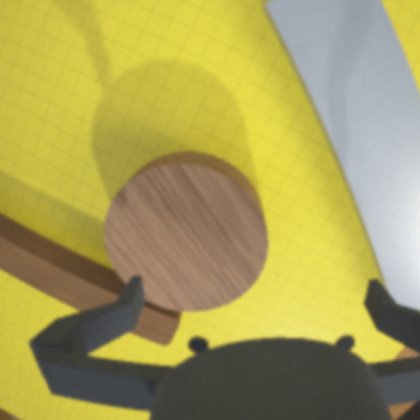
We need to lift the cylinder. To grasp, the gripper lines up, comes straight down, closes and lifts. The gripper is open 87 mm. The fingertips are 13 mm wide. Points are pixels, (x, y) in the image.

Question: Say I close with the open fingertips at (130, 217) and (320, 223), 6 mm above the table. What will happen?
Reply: A finger hits the cylinder on the way in.
